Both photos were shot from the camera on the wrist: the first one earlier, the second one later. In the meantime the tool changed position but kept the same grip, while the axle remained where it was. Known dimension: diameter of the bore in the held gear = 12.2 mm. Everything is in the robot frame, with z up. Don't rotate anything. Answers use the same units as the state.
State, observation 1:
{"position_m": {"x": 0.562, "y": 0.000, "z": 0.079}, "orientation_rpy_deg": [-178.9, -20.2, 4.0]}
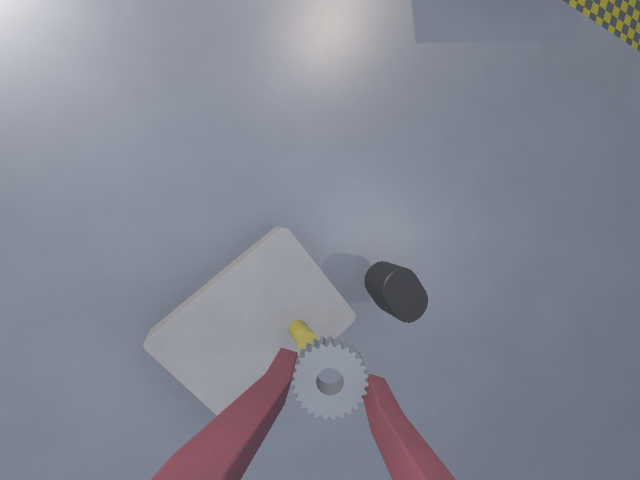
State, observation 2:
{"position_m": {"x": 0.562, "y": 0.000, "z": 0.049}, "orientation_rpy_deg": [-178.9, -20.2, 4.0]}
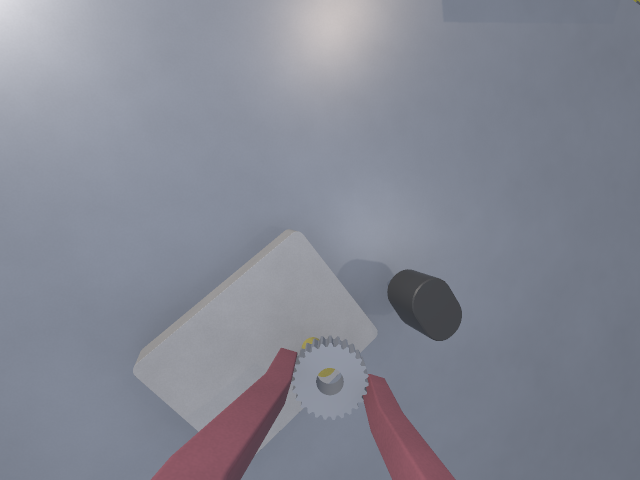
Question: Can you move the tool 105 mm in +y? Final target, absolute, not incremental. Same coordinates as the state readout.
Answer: {"x": 0.562, "y": 0.105, "z": 0.049}

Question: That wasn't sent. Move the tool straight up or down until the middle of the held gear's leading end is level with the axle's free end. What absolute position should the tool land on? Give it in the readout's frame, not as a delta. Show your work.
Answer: Now at {"x": 0.562, "y": 0.000, "z": 0.049}
Move by {"x": 0.000, "y": 0.000, "z": -0.006}
x: 0.562 + 0.000 = 0.562
y: 0.000 + 0.000 = 0.000
z: 0.049 - 0.006 = 0.043
Answer: {"x": 0.562, "y": 0.000, "z": 0.043}

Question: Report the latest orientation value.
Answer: [-178.9, -20.2, 4.0]
